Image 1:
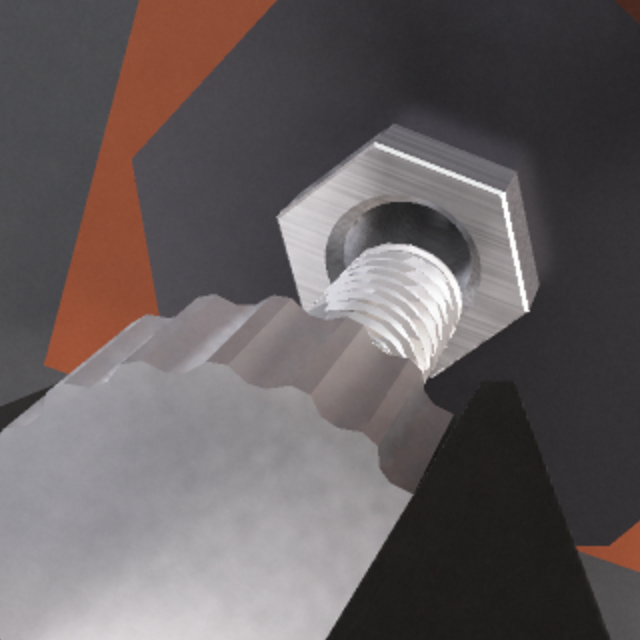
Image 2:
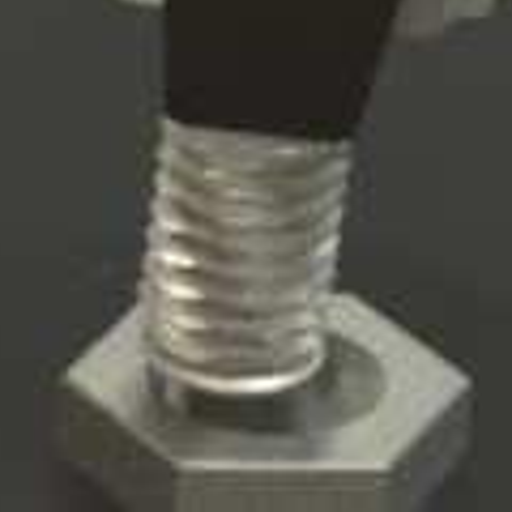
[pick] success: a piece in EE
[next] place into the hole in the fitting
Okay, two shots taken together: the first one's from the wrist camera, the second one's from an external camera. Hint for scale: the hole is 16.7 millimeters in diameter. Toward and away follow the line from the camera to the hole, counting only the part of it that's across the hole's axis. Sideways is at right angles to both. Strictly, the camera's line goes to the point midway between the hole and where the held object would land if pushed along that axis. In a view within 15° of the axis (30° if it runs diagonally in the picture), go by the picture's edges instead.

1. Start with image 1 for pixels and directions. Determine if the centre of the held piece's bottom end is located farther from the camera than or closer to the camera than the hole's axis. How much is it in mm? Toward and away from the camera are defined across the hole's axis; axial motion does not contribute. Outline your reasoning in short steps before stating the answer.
Image 1: leading end at [402, 298], hole at [403, 266]
Image 2: leading end at [227, 350], hole at [267, 375]
Let g be the gap along the axis, d the offset away from image 1's camera, and s the offset to the right in image 1
s ≈ 2.2 mm
In image 1 it looks 3.4 mm out along the axis: 0.54 g + 0.84 d - 0.01 s = 3.4
In image 2 it looks 1.8 mm out along the axis: 0.88 g + 0.27 d - 0.4 s = 1.8
Solving: g = 2.2 mm, d = 2.6 mm
Final answer: farther, 2.6 mm
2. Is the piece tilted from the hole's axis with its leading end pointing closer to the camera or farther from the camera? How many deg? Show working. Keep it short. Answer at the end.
If it were straight, the piece would be seen about 34° from end-on
It's seen about 32° from end-on
Its tail end leans 34 - 32 = 2° closer to the camera, so its leading end points farther from the camera
Final answer: farther, 2°
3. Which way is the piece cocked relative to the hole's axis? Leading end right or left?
right
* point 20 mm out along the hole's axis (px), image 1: [345, 350]
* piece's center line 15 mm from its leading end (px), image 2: [250, 189]
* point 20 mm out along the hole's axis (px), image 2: [283, 159]
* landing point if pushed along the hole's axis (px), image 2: [226, 374]
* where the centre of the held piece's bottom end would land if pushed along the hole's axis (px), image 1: [408, 289]
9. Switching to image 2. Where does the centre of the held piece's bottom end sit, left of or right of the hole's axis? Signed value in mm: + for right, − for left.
-3.4
